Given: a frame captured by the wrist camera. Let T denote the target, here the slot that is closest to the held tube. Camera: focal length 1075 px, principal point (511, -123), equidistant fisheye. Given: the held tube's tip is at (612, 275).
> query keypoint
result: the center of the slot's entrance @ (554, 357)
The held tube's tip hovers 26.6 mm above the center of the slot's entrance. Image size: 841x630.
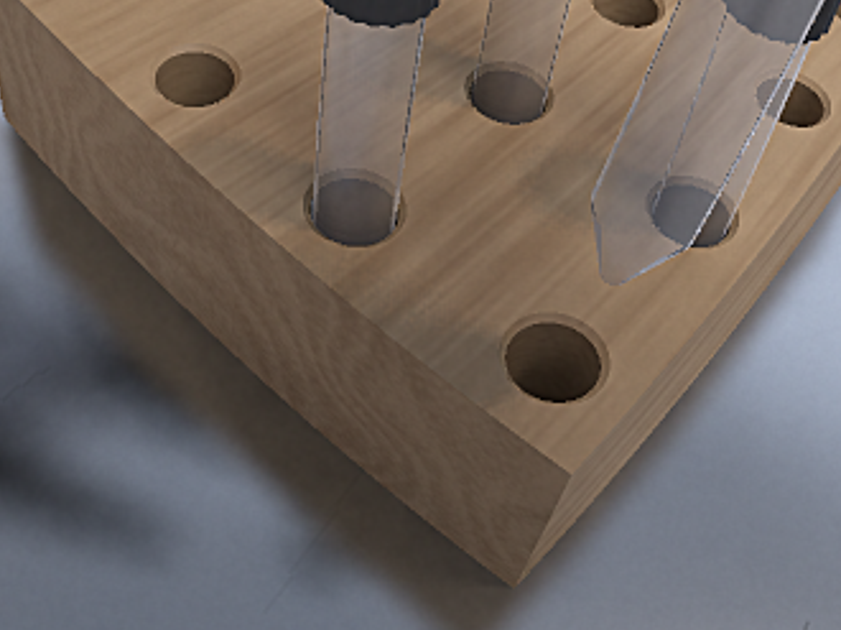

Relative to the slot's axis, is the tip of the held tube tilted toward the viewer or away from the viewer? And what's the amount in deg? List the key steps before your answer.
Tip at (612, 275)
30 mm back along its center line: (701, 100)
If it were straight, that would be at (677, 103)
The difference has a component of 12.0 px away from the viewer
At about 6.16 px/mm, that's 12.0 / 6.16 = 1.9 mm
Its tail end leans asin(1.9 / 30) = 4° that way, so its tip points toward the viewer
Final answer: toward, 4 degrees

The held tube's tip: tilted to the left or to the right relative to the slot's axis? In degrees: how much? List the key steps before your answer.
Tip at (612, 275)
30 mm back along its center line: (701, 100)
If it were straight, that would be at (677, 103)
The difference has a component of 22.5 px to the right
At about 9.44 px/mm, that's 22.5 / 9.44 = 2.4 mm
Its tail end leans asin(2.4 / 30) = 5° that way, so its tip points to the left
Final answer: left, 5 degrees

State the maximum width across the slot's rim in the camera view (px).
98 px

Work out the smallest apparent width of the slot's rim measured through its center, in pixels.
78 px

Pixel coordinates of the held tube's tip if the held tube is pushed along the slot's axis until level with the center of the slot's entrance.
(568, 384)

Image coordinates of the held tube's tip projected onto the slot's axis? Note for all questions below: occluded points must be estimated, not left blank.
(595, 246)

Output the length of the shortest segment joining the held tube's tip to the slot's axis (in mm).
4.9 mm
